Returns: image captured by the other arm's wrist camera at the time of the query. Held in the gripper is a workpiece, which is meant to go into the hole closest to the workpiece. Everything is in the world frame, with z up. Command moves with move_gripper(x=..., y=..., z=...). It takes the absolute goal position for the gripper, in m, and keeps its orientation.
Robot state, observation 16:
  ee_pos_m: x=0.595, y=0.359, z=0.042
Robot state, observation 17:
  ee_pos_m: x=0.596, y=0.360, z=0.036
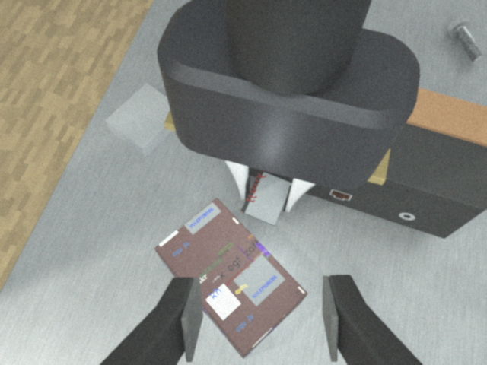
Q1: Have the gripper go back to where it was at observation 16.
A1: move_gripper(x=0.595, y=0.359, z=0.042)

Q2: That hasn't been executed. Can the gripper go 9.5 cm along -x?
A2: move_gripper(x=0.501, y=0.360, z=0.036)
